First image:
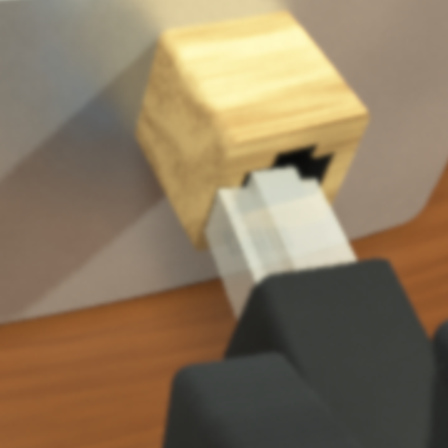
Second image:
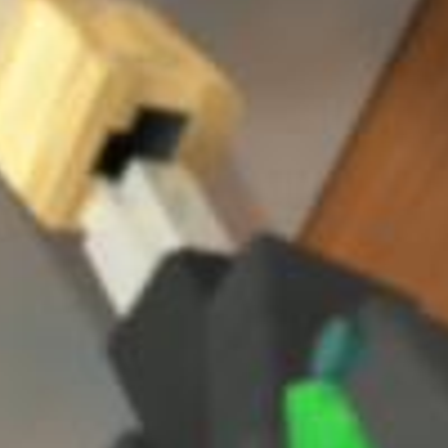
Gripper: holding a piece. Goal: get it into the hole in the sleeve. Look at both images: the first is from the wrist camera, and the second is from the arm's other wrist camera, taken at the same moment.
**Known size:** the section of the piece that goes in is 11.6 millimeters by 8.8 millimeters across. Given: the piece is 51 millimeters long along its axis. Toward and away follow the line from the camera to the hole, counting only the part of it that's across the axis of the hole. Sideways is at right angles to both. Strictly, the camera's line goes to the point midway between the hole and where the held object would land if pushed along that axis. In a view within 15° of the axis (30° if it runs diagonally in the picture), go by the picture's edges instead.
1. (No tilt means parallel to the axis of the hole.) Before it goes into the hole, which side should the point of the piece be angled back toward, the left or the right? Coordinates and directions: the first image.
It should be angled back toward the left.
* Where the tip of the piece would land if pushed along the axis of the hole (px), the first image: (251, 190)
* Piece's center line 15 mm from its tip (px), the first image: (304, 308)
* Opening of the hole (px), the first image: (282, 184)
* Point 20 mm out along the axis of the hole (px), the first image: (367, 319)
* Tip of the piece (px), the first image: (259, 205)
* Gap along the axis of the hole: 2.2 mm
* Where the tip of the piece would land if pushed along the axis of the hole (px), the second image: (124, 193)

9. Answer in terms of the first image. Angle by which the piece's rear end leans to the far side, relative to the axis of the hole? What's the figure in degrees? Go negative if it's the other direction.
-8

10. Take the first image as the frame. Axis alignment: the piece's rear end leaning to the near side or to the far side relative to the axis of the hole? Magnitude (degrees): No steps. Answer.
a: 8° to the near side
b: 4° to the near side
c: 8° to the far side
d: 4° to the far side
a
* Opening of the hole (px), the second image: (143, 158)
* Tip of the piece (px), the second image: (134, 204)

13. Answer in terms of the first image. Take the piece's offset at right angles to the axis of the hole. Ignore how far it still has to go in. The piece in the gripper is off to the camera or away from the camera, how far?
To the camera, 2.8 mm.
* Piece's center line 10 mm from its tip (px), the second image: (169, 270)
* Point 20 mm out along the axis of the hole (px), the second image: (240, 267)
